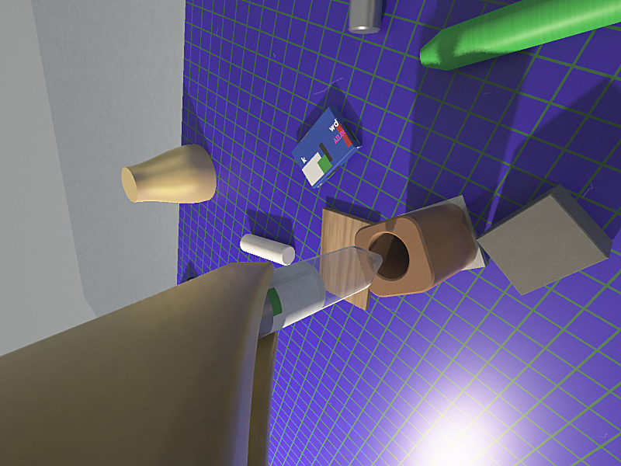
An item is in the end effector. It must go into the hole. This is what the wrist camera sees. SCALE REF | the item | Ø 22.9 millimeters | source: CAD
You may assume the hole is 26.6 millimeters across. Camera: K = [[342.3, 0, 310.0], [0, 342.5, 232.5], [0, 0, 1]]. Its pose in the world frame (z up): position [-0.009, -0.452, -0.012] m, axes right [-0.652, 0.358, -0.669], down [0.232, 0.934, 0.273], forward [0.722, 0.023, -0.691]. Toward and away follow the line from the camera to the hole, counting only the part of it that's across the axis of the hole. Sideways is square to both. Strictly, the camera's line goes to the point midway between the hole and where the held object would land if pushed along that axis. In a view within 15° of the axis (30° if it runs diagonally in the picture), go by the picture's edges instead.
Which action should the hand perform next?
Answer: It's lined up and straight, so guide it straight in.
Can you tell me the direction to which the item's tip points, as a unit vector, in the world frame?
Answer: [0.01, 0.11, -0.99]
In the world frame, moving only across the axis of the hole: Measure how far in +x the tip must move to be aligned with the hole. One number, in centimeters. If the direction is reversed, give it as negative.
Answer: -0.13
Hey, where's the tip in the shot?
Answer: (378, 259)
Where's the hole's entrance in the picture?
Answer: (386, 256)
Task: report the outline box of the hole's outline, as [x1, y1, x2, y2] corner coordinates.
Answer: [367, 233, 408, 279]
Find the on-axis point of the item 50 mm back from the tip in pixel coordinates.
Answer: (315, 283)
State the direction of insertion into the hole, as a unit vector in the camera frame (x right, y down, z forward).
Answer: [0.70, -0.17, 0.69]
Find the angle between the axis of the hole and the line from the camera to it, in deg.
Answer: 35.6°
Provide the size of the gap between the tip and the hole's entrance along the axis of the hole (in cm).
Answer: 0.67 cm
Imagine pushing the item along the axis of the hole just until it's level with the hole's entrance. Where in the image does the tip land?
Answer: (385, 256)
